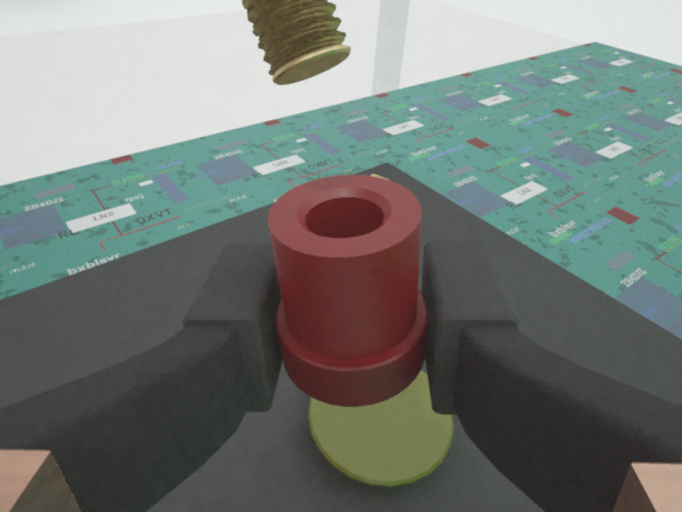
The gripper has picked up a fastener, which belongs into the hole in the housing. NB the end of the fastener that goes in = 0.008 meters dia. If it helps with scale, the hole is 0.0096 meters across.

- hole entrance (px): (344, 210)
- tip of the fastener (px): (312, 69)
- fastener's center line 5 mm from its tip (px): (292, 14)
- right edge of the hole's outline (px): (383, 207)
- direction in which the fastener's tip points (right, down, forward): [0.36, 0.92, 0.16]
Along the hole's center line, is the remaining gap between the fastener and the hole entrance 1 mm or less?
no
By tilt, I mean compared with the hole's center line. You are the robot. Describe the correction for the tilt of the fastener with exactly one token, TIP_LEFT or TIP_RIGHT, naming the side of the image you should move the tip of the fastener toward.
TIP_LEFT
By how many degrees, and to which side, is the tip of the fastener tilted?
17° to the right
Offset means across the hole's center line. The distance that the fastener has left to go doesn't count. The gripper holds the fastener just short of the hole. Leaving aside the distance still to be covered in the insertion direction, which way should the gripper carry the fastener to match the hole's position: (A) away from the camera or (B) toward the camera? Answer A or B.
A
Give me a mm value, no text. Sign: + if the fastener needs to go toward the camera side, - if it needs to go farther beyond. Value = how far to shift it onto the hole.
-4
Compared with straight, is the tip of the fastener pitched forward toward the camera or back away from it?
The tip is pitched forward toward the camera.
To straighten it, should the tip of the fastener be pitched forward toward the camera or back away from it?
The tip should be pitched back away from the camera.
